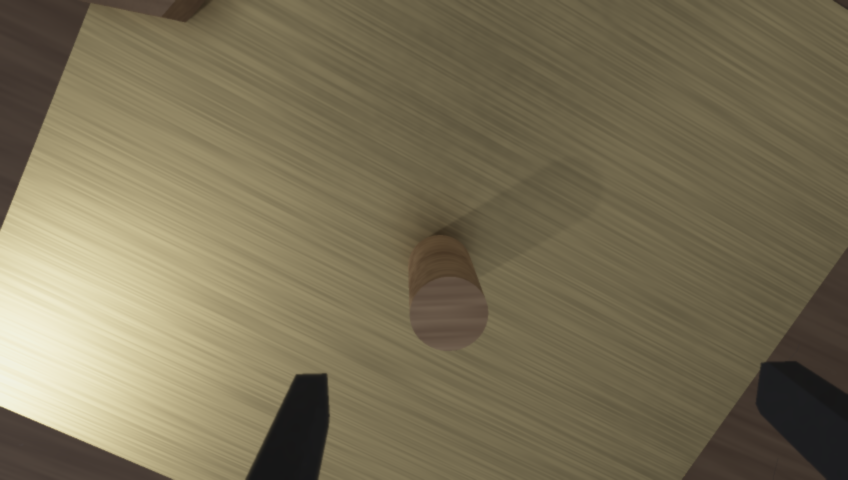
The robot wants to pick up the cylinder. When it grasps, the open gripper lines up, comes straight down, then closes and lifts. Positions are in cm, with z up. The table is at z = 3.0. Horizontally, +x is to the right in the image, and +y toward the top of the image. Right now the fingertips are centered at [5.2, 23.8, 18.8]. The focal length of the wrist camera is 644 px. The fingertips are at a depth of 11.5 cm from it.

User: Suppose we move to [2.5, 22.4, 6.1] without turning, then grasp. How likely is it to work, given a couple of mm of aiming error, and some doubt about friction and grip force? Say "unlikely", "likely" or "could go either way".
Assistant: could go either way
